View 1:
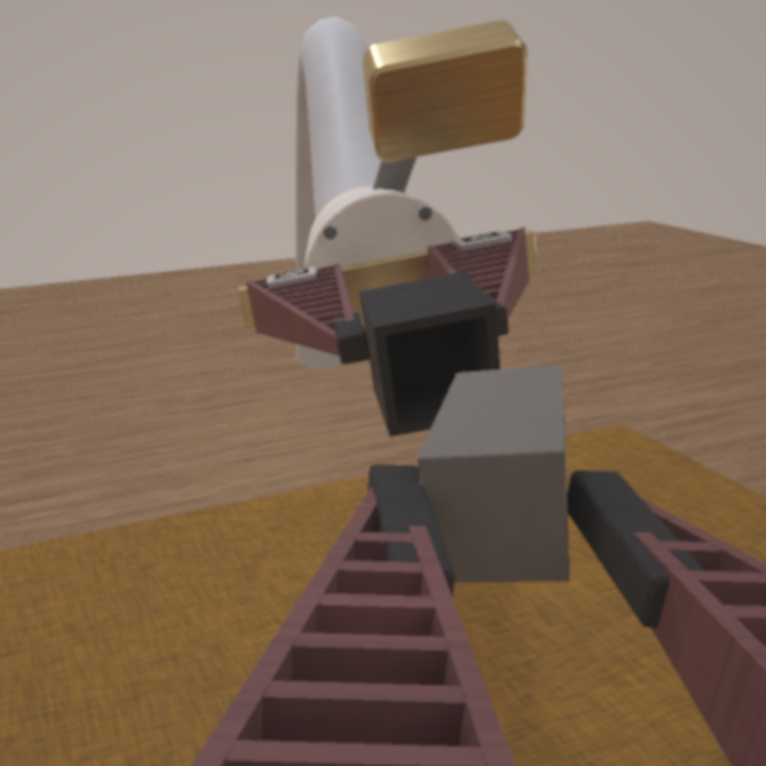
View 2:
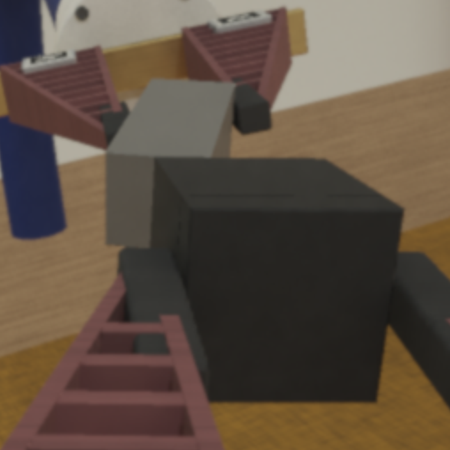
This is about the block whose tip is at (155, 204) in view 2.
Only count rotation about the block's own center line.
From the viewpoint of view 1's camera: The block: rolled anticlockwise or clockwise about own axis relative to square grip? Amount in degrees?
11° anticlockwise
